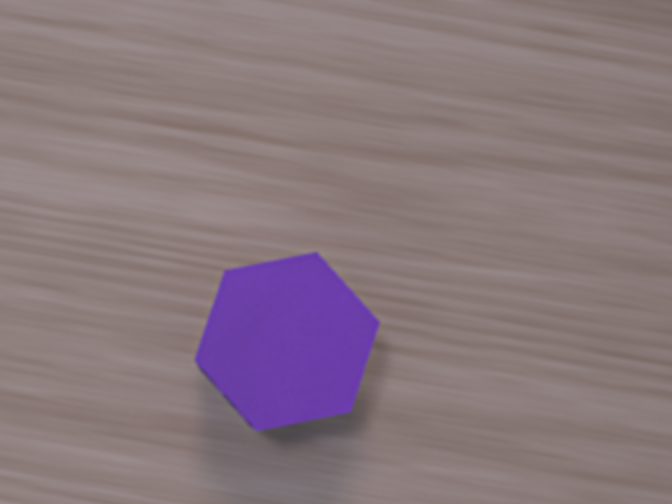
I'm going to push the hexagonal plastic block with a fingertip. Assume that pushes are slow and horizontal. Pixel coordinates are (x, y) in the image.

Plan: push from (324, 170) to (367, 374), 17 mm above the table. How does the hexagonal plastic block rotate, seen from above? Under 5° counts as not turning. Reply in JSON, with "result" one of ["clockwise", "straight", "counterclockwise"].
{"result": "clockwise"}
